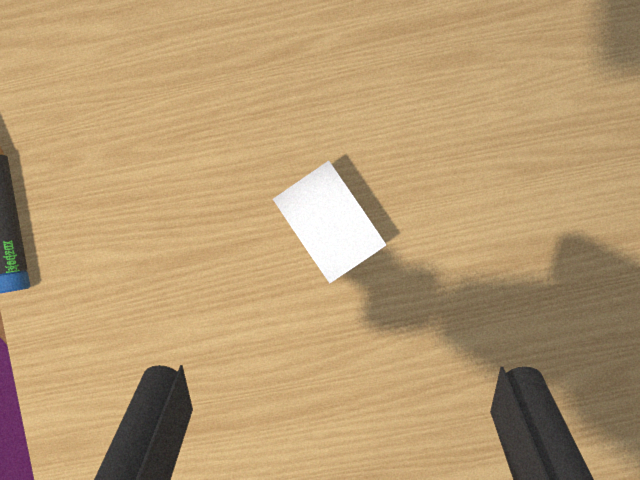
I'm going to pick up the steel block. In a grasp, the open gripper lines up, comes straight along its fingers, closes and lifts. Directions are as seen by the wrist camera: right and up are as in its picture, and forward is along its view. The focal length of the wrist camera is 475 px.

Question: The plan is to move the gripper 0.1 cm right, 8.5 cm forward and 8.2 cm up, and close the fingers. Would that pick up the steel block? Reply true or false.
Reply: false
